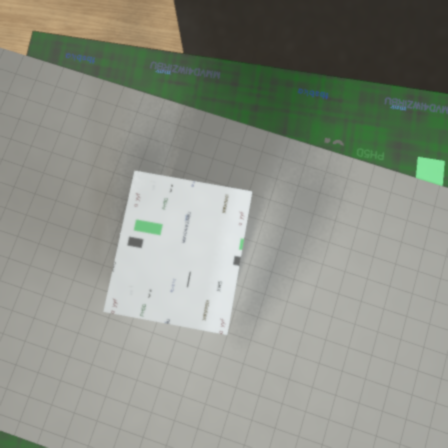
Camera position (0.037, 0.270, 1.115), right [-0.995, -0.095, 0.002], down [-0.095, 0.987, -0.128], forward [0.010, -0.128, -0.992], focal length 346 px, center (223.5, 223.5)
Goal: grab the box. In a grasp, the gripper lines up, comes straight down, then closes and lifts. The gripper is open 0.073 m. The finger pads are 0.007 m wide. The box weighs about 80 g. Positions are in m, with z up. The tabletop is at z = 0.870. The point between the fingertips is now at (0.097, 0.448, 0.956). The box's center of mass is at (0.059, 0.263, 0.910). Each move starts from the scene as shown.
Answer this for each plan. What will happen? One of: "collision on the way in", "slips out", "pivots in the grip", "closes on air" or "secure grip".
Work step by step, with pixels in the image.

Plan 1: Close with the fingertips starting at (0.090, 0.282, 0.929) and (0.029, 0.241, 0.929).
Open fingertips: (122, 282) and (242, 218)
Their height above the table: 0.059 m
Way in: a finger hits the box at (248, 203).
Answer: collision on the way in

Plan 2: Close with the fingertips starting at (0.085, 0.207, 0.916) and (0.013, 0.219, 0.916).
Open fingertips: (153, 155) and (272, 186)
Their height above the table: 0.046 m
Way in: clear.
Between the pads: nothing. They close 0.010 m to the side of it.
Answer: closes on air

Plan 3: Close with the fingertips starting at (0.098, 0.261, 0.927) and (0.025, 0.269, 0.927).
Open fingertips: (114, 243) and (246, 270)
Their height above the table: 0.057 m
Way in: clear.
The fingers overlap it by 0.022 m from their tips.
Width at the pads: 0.058 m
Once gripped, the pads press on it head-on.
Weight: about 80 g
Center of mass: (187, 253), 0.003 m horizontally from the middle of where it's gripped
The pads can hold that.
Answer: secure grip

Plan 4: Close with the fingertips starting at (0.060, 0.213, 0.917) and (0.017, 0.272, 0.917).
Open fingertips: (194, 168) and (258, 276)
Their height above the table: 0.047 m
Way in: clear.
The fingers overlap it by 0.032 m from their tips.
They meet a corner or a slope.
That's too steep for friction to hold.
Answer: slips out

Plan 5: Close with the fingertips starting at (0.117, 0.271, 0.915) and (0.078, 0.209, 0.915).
Open fingertips: (85, 258) and (164, 160)
Their height above the table: 0.045 m
Way in: clear.
The fingers overlap it by 0.033 m from their tips.
They meet a corner or a slope.
That's too steep for friction to hold.
Answer: slips out

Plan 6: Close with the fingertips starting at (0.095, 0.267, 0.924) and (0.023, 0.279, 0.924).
Open fingertips: (118, 253) and (246, 287)
Their height above the table: 0.054 m
Way in: clear.
The fingers overlap it by 0.025 m from their tips.
Width at the pads: 0.060 m
Once gripped, the pads press on it about 5° from head-on.
Weight: about 80 g
Center of mass: (187, 253), 0.010 m horizontally from the middle of where it's gripped
The pads can hold that.
Answer: secure grip
